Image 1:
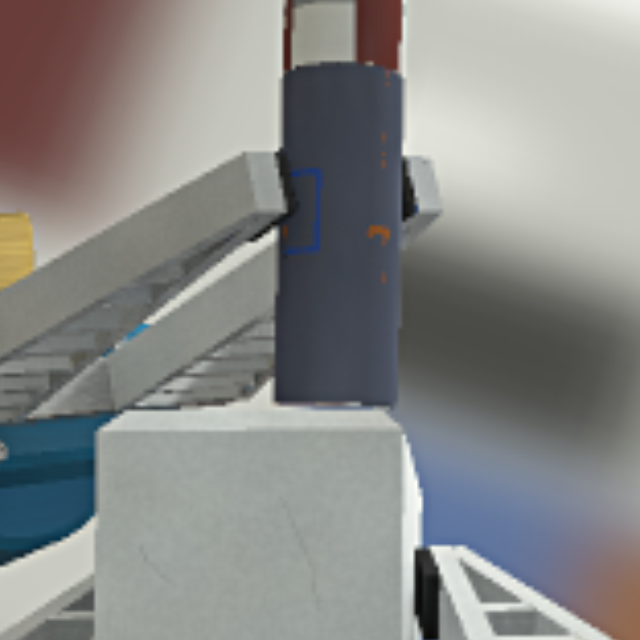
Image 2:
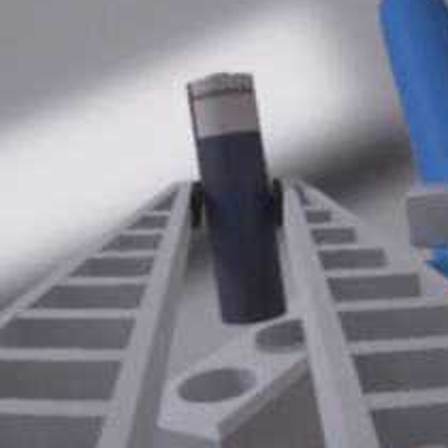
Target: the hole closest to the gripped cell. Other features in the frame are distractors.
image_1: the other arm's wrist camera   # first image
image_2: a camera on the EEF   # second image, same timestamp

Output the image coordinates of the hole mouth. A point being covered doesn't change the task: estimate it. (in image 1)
(297, 453)

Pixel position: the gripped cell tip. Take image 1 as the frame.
(334, 406)

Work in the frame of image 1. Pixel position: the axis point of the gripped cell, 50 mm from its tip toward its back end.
(343, 77)

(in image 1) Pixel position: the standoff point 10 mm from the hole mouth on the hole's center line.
(298, 382)

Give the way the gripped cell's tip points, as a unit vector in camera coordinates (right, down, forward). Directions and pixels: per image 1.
[-0.03, 0.99, 0.11]

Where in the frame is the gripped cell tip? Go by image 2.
(254, 317)

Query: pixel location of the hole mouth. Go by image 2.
(291, 330)

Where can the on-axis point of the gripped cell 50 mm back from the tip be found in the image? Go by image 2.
(227, 134)

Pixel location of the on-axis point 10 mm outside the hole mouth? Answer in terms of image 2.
(285, 297)

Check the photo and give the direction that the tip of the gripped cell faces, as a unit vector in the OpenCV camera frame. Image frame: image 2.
[0.15, 0.99, 0.04]

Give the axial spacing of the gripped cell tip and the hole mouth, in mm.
7.8 mm

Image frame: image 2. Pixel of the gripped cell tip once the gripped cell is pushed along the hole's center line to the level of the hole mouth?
(259, 343)

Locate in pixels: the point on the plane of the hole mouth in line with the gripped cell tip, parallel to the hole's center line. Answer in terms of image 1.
(334, 459)

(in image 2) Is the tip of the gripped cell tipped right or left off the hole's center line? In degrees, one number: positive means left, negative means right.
3

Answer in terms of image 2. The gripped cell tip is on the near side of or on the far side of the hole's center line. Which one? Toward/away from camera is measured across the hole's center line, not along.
Near side

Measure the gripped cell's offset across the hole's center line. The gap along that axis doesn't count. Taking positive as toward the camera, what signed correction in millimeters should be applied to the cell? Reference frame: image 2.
-4.8 mm

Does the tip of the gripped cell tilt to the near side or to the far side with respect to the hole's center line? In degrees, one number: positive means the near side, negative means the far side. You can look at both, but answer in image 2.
6

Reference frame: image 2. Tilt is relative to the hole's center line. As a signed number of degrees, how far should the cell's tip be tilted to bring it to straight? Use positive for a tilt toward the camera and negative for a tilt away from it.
-6°

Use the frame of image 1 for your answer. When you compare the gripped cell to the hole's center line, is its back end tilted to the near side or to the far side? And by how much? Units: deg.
Near side, 7°
